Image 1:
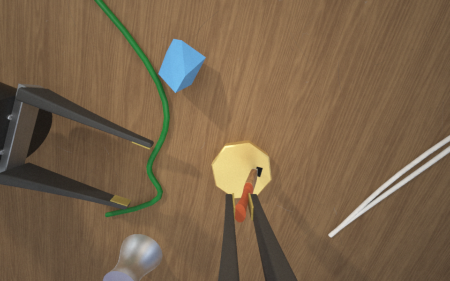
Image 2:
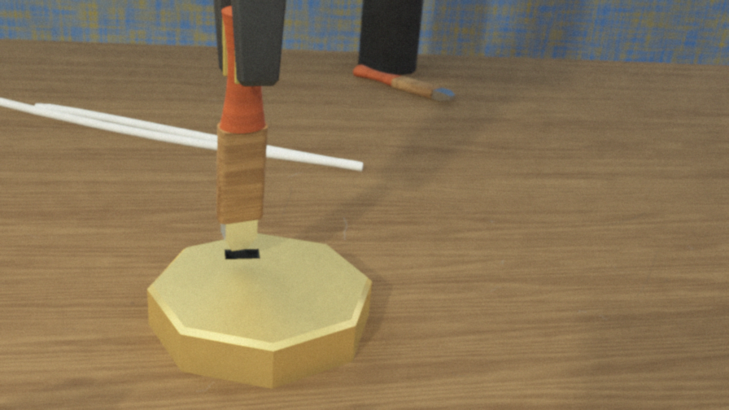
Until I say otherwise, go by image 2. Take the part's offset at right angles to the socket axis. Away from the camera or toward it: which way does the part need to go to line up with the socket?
away

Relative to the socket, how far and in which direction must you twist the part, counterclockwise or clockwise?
Twist it 12.7° clockwise.

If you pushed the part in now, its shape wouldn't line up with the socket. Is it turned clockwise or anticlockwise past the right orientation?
It's turned anticlockwise past it.

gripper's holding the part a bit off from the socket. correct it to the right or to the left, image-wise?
to the right

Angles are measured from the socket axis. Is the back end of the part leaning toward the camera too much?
Yes

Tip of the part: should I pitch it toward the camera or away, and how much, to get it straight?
Toward, 11.3°

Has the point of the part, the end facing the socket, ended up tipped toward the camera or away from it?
Away from it
